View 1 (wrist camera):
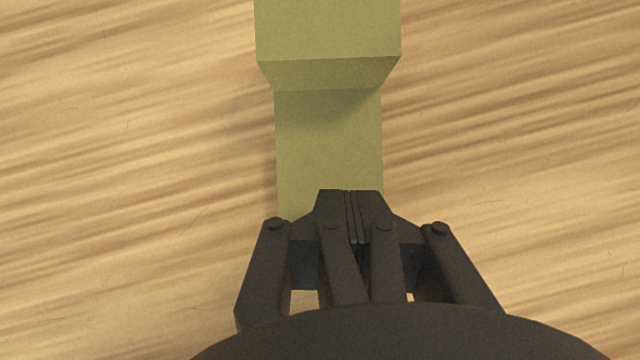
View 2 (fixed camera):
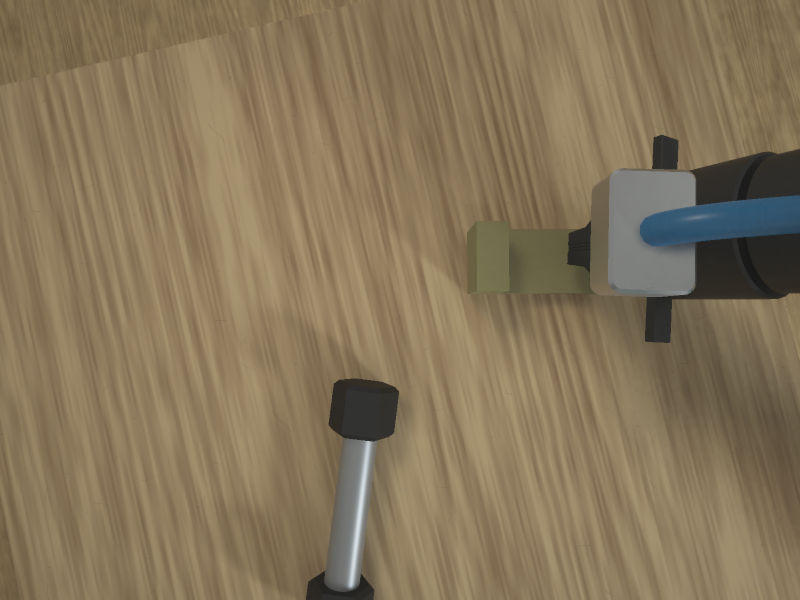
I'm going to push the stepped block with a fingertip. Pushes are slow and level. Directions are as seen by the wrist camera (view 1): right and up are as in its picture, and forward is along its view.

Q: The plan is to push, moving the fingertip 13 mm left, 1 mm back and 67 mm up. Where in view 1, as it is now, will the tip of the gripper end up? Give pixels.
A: (311, 27)

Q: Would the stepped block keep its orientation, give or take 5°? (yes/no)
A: yes

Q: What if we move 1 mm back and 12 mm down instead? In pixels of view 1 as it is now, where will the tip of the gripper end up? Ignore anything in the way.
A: (347, 243)

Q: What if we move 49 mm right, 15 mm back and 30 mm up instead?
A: (507, 123)
